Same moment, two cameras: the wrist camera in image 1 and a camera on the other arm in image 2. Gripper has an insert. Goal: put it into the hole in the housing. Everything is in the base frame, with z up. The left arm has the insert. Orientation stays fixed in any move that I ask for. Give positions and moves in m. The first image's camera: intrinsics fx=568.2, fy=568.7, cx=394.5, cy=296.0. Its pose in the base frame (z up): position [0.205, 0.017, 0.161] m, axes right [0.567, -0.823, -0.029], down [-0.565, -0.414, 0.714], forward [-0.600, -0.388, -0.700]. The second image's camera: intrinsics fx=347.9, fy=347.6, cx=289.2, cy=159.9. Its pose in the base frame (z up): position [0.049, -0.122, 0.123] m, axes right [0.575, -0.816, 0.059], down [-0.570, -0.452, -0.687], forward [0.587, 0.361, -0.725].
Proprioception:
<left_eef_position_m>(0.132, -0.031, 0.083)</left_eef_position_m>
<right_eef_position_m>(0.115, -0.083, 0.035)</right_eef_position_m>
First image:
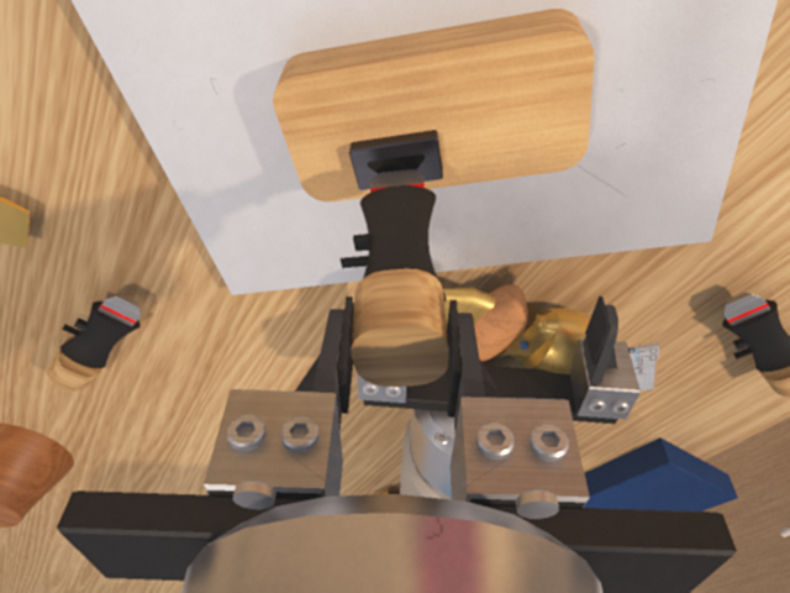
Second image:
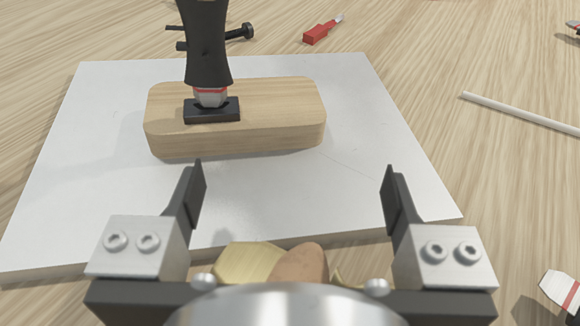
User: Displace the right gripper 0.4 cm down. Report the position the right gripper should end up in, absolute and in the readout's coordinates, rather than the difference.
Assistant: (0.115, -0.083, 0.031)
